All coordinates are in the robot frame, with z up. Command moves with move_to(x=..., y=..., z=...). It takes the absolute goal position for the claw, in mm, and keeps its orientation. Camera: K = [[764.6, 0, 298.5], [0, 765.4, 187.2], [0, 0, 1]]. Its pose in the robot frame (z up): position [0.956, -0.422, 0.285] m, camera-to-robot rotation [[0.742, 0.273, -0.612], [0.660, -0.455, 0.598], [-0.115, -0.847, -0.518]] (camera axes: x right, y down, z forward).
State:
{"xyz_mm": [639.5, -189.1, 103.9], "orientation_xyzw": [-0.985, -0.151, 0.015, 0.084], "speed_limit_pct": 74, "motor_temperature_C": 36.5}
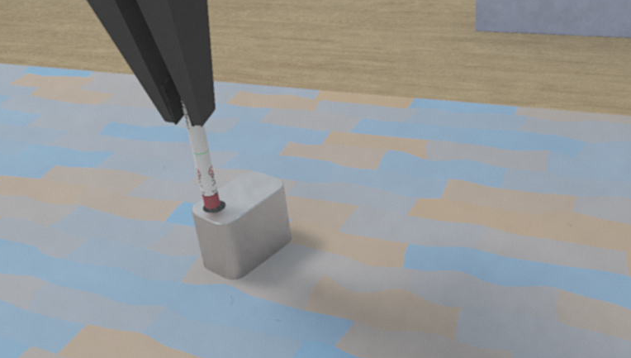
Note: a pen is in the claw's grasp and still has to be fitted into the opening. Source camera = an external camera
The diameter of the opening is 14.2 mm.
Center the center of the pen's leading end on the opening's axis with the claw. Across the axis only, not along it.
move_to(x=638.9, y=-187.4, z=103.9)
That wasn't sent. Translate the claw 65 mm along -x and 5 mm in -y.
move_to(x=574.5, y=-194.1, z=103.9)
